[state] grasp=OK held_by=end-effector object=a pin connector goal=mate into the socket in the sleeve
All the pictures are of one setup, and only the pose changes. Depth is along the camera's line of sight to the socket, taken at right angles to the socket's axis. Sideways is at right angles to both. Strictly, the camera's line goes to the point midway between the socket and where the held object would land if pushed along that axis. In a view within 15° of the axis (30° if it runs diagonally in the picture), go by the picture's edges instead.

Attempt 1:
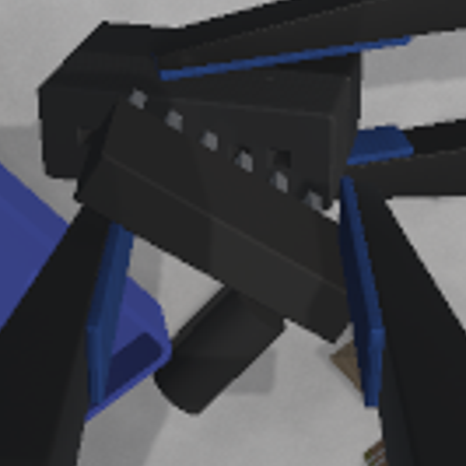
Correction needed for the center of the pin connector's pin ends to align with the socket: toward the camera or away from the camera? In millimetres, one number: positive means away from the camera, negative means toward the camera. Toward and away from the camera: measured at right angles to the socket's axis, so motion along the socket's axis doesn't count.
+5
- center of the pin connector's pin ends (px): (225, 148)
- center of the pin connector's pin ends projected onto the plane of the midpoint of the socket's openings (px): (230, 140)
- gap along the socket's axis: 2 mm

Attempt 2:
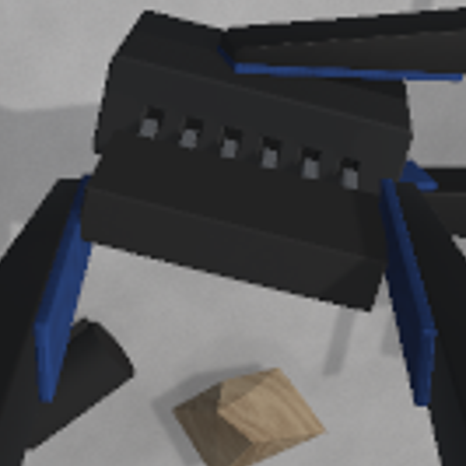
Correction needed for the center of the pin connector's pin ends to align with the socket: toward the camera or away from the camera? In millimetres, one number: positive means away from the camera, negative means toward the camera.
0
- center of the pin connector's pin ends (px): (249, 150)
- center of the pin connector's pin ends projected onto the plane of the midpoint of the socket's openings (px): (251, 143)
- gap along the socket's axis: 3 mm

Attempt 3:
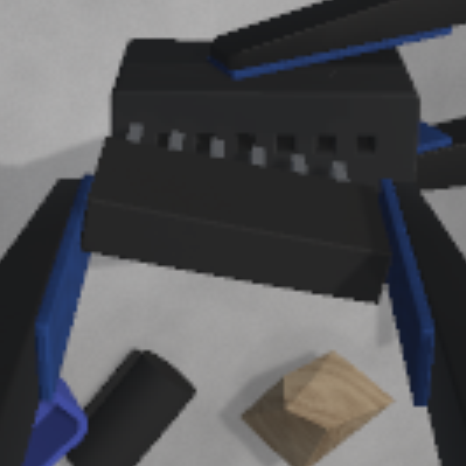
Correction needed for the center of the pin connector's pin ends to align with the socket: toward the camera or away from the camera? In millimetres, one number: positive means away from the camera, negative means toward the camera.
+1
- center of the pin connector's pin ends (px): (237, 149)
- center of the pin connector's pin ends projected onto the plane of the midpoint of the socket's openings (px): (237, 139)
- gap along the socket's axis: 3 mm

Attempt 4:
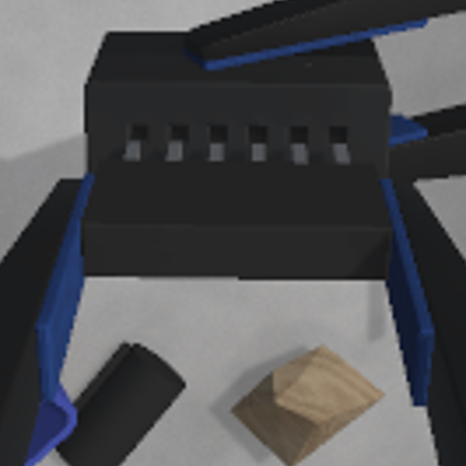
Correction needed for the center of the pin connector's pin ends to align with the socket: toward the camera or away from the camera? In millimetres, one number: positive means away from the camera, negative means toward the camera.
0
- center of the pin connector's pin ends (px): (237, 149)
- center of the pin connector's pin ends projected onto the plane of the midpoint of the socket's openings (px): (237, 135)
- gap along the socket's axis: 5 mm
